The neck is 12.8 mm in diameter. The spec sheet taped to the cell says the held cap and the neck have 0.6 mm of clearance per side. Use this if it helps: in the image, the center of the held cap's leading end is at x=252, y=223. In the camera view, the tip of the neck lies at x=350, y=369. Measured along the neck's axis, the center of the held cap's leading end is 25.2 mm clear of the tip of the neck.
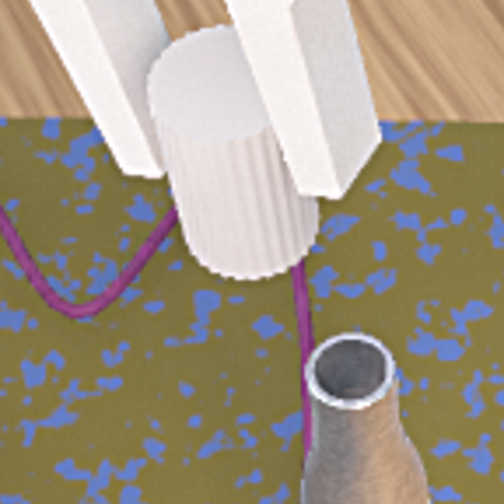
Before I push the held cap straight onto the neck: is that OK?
No. Swing the held cap's tail end 3 degrees to the far side, pivoting on its leading end. Move the held cap 10 mm right and 8 mm to the near side. Then guide it straight on.
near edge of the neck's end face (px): x=356, y=406
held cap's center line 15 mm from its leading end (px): x=237, y=152
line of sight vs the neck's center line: 34 degrees
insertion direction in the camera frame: [0.02, 0.53, 0.85]
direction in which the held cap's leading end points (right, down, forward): [0.03, 0.49, 0.87]
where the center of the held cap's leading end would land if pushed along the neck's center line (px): x=271, y=332
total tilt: 3 degrees
